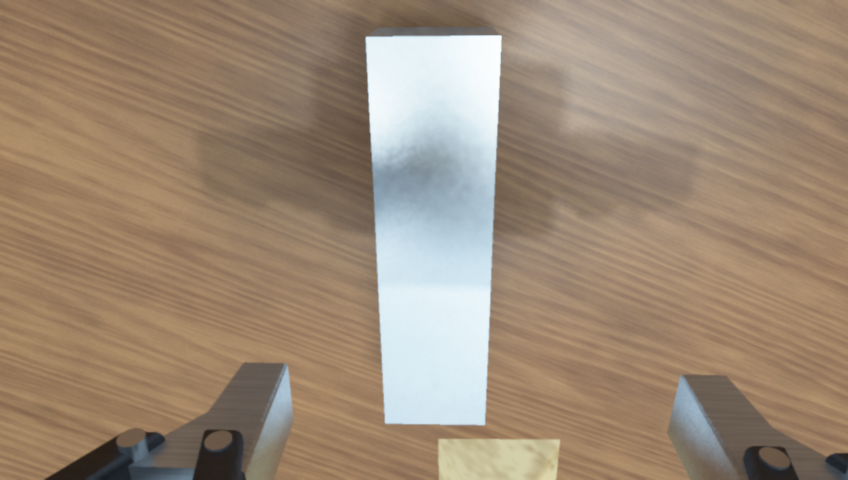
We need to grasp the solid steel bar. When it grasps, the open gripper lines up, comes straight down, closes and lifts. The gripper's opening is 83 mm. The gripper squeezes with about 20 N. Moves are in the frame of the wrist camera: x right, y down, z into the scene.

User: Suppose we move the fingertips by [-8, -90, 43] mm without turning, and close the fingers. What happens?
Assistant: It swings in the fingers, since they grip too far from its center of mass.

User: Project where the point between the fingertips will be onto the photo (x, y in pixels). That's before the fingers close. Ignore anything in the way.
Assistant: [438, 49]

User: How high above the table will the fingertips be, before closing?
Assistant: 13 mm

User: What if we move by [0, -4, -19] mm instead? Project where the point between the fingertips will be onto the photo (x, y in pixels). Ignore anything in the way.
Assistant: [490, 408]

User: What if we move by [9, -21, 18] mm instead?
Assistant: [507, 294]

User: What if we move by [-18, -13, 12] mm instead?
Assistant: [400, 333]

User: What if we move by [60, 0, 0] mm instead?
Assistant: [756, 400]

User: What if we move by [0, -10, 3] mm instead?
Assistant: [479, 350]

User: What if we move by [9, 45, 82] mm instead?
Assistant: [483, 461]
